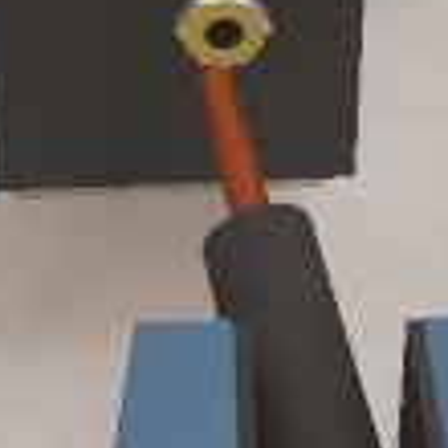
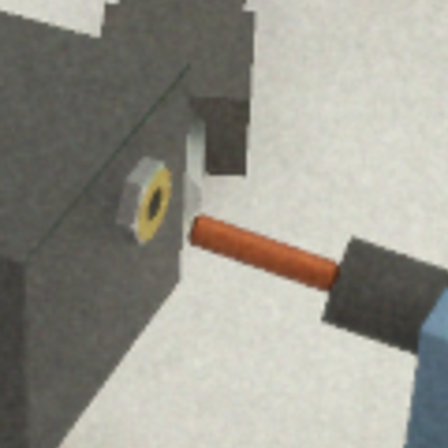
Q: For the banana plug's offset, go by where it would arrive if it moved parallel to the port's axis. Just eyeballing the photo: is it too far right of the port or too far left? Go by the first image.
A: It's too far left.

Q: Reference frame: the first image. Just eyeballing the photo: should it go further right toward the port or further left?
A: It should go further right.

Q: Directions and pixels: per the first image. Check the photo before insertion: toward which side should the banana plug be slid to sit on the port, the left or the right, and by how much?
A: The right, 1.5 mm

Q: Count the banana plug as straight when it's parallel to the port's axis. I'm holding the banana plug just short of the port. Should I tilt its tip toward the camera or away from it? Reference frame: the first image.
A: Away from the camera.

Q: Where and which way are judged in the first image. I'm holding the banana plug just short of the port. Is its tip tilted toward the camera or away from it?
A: Toward the camera.

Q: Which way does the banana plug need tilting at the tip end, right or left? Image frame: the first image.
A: Right

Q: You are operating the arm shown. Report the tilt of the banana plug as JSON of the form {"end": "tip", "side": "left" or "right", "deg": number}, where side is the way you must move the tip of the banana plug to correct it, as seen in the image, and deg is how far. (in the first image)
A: {"end": "tip", "side": "right", "deg": 10}

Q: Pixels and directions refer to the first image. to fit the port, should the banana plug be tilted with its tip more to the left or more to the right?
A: right
